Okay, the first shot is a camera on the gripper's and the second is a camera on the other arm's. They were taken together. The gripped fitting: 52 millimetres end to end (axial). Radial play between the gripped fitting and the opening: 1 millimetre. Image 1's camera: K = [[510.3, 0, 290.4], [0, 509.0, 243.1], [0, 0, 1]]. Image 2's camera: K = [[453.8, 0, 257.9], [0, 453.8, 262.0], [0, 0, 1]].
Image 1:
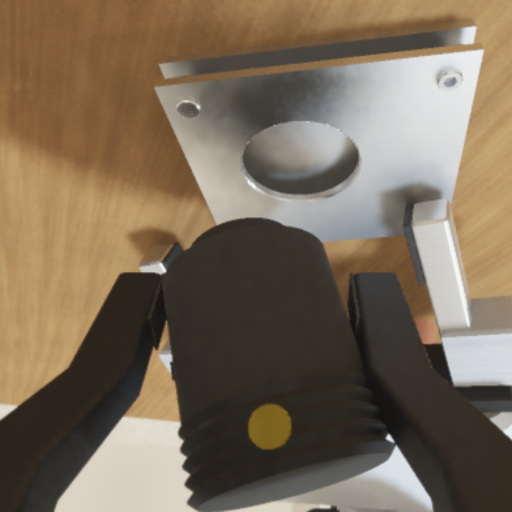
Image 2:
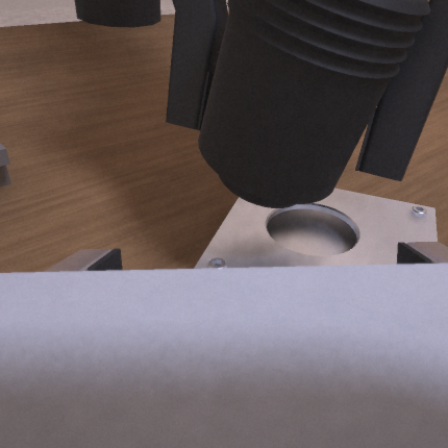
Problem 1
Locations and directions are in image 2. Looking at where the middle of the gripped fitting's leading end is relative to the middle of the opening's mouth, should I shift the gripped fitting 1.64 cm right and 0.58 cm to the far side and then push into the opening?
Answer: Not yet. Tilt the gripped fitting's tail end 13.5° left and 4.1° to the far side, pivoting on its leading end. Then make that move, and guide it straight in.

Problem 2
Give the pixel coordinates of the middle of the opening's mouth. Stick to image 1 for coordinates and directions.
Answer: (300, 165)

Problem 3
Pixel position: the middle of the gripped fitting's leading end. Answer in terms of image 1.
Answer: (240, 249)

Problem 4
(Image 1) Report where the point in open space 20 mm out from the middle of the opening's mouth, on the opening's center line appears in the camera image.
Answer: (301, 236)

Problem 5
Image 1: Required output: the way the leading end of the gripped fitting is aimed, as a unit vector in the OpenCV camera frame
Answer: [-0.24, -0.82, 0.52]

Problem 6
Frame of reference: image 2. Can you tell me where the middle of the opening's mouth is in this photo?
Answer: (312, 227)

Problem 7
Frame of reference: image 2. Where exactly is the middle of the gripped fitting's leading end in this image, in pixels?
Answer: (261, 178)

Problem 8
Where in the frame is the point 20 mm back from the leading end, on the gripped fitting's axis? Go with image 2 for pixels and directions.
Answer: (286, 112)

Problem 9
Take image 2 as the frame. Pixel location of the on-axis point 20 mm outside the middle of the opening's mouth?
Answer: (323, 166)

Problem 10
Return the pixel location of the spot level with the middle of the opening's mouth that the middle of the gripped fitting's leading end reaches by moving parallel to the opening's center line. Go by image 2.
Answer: (256, 230)

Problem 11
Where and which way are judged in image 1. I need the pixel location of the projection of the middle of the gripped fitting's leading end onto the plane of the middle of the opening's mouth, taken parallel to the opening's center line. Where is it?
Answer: (244, 192)
